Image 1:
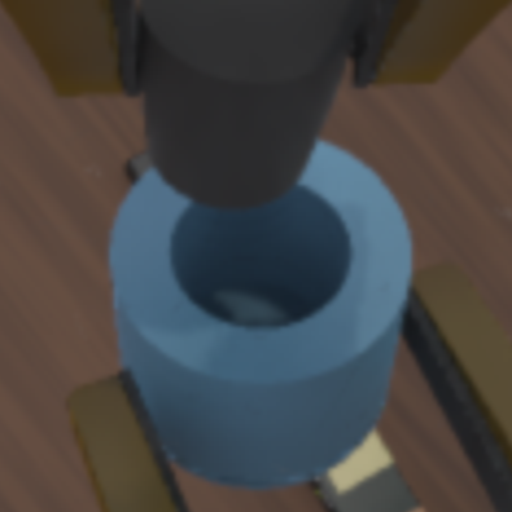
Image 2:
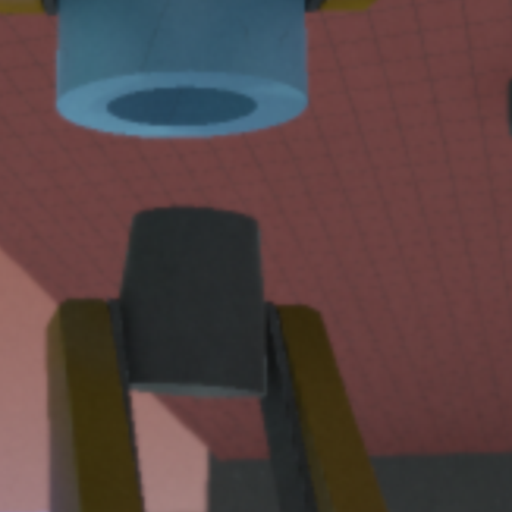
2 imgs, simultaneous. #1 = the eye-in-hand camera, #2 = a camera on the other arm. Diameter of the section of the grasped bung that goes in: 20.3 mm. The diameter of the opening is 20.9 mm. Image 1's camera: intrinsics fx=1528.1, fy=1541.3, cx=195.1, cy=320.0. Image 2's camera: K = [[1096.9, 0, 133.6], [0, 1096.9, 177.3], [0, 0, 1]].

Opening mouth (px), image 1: (260, 250)
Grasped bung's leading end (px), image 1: (228, 139)
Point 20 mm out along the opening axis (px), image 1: (264, 141)
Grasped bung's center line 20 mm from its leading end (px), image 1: (246, 16)
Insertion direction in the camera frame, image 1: [0.01, 0.52, 0.86]
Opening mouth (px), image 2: (181, 108)
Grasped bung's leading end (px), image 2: (195, 221)
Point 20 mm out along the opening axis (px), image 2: (183, 251)
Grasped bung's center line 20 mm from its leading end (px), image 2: (188, 364)
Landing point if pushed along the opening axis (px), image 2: (194, 117)
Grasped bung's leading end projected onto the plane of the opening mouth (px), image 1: (227, 221)
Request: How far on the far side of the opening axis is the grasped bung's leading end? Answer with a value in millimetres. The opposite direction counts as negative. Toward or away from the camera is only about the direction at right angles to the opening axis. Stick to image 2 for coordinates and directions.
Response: 5
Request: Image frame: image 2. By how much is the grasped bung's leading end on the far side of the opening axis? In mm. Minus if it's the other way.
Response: 5
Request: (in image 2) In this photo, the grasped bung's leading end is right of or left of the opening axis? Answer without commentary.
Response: Right
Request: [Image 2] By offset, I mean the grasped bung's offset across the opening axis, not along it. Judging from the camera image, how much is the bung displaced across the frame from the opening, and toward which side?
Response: 2 mm toward the right
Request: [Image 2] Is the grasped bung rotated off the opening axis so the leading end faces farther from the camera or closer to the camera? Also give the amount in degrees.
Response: Farther, 4°
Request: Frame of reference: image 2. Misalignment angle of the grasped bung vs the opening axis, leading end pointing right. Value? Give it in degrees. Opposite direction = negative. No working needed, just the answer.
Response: 4
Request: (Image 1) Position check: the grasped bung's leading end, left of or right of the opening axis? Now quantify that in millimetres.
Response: Left, 4 mm
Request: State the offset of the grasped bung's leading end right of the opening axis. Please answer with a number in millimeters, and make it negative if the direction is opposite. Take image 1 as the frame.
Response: -4
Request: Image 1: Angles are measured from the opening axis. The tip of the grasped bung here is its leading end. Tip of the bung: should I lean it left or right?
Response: Right.
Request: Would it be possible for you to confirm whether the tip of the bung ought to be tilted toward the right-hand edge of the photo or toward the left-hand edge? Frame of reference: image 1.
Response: It ought to be tilted toward the right-hand edge.
